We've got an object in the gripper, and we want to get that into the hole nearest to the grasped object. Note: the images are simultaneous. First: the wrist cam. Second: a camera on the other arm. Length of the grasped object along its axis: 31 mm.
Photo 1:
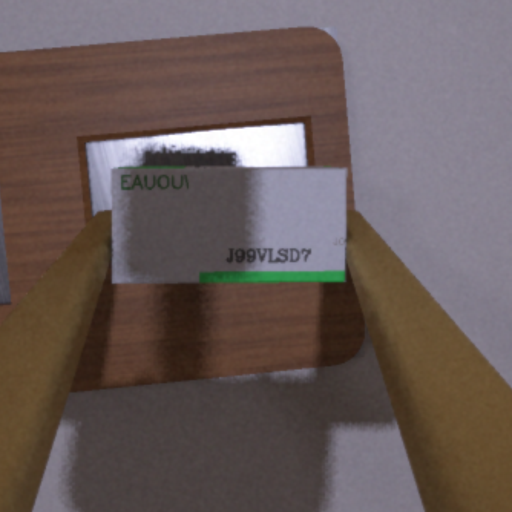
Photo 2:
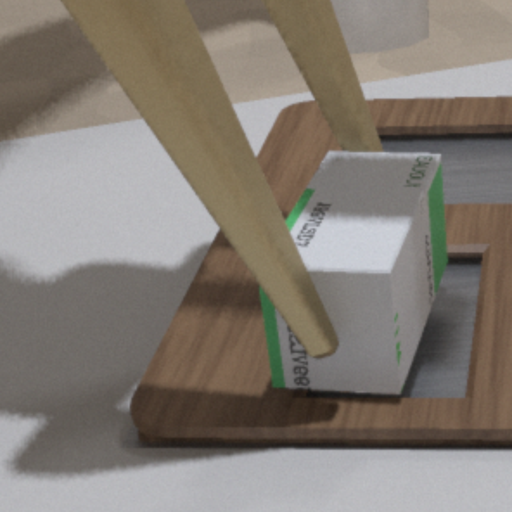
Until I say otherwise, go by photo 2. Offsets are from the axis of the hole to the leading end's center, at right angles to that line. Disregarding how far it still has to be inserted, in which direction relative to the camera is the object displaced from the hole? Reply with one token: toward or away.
toward
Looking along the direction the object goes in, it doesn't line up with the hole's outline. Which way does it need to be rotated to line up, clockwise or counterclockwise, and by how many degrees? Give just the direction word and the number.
counterclockwise 5
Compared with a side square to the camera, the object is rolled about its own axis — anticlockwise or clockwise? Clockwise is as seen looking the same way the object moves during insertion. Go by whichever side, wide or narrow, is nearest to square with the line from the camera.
Clockwise
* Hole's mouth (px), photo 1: (200, 192)
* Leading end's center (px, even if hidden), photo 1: (225, 214)
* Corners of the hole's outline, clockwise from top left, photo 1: (83, 142), (305, 122), (315, 242), (95, 263)
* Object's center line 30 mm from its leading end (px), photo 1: (229, 225)
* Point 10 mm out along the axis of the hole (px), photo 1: (200, 194)
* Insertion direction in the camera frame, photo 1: [-0.04, -0.04, 1.00]
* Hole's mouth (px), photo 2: (400, 313)
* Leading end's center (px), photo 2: (367, 321)
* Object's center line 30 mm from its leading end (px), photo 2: (356, 210)
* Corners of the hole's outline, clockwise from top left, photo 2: (347, 248), (483, 247), (464, 393), (301, 392)
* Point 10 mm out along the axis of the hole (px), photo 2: (397, 278)
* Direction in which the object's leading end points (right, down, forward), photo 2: [0.06, 0.90, 0.44]
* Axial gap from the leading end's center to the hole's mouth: 2.2 mm
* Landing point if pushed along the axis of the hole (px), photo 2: (367, 328)
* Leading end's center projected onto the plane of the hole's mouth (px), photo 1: (225, 213)
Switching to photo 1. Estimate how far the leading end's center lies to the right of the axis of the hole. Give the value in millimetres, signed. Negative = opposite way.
7.6
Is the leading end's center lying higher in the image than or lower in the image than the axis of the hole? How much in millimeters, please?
Lower, 6.5 mm
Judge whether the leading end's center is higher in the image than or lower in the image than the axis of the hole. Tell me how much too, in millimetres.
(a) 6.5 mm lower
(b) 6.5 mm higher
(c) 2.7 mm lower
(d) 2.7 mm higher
a
